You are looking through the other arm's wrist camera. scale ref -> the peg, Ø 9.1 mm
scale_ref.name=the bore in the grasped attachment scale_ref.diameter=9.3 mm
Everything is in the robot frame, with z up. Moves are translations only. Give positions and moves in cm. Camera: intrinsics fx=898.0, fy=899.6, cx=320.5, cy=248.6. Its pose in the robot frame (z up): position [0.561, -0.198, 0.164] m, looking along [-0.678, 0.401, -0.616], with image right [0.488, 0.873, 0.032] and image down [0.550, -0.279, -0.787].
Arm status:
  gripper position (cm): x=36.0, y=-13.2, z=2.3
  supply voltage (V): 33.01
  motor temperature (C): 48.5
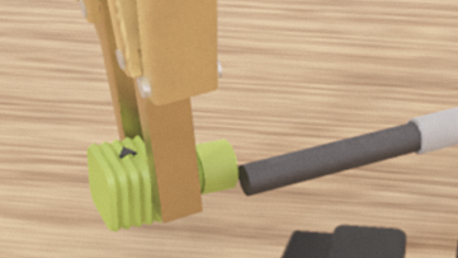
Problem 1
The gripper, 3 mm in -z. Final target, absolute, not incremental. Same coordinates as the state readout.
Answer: x=36.0, y=-13.2, z=2.0
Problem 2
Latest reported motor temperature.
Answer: 48.5 C
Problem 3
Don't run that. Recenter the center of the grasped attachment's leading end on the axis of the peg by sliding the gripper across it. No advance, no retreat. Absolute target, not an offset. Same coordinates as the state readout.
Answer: x=37.0, y=-13.2, z=2.3
